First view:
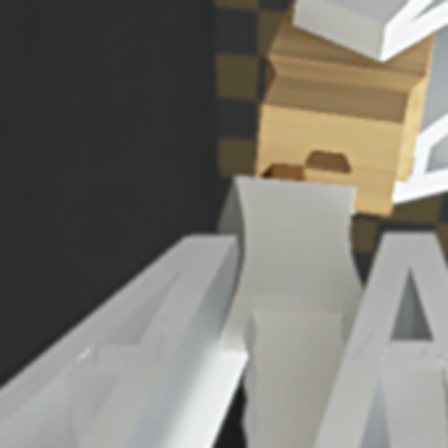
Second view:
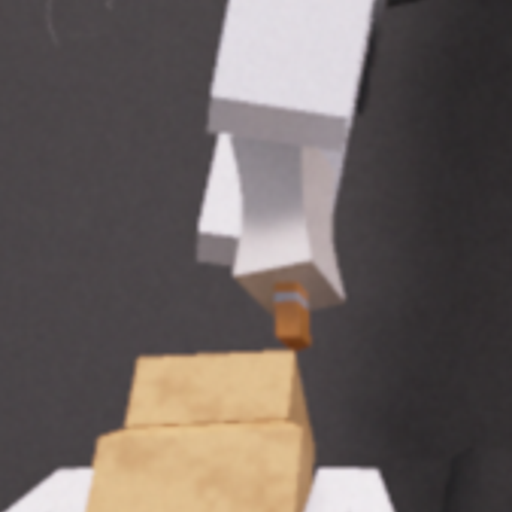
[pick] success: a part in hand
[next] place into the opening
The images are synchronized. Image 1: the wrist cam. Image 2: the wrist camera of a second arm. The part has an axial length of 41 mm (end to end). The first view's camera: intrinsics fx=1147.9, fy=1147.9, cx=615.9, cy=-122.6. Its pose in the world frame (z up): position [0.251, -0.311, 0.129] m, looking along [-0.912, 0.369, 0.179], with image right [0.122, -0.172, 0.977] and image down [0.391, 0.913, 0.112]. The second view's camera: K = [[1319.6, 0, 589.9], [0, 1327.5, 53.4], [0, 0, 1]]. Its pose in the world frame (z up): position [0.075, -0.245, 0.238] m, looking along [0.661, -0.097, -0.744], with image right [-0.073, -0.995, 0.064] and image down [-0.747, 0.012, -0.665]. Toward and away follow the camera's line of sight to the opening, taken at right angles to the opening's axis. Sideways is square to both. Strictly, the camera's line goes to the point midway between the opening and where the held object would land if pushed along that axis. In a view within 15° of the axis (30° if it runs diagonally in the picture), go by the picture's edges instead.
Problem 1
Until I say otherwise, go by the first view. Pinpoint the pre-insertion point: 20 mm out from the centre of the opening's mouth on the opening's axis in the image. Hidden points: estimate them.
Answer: [291, 278]

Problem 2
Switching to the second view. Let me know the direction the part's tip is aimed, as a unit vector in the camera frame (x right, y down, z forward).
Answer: [0.17, 0.85, -0.50]

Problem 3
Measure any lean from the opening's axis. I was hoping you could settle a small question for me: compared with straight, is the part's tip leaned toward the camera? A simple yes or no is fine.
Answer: No

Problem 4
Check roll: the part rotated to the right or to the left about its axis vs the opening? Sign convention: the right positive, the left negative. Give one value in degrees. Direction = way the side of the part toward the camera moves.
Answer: -10.3

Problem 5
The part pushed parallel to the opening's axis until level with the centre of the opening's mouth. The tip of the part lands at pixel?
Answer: [287, 423]

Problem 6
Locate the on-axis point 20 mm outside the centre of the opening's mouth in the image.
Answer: [253, 234]

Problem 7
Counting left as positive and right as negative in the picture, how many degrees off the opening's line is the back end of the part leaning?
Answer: 8.7°

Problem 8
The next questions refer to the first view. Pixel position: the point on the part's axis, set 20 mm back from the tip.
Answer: [293, 317]

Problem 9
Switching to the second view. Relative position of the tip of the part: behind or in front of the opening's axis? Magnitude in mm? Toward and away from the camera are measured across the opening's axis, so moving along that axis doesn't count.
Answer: 2.5 mm behind

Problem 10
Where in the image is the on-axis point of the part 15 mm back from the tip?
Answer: [286, 206]

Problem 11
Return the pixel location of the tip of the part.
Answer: [295, 343]

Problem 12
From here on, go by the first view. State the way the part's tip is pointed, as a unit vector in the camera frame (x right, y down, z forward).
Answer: [-0.27, -0.50, 0.82]

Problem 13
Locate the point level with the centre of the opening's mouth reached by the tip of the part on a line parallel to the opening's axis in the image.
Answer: [302, 124]

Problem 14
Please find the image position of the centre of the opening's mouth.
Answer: [328, 161]

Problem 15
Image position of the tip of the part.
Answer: [285, 171]

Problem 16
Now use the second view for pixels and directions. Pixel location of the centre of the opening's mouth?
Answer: [230, 405]

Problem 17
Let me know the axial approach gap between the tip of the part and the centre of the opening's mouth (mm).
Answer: 8.9
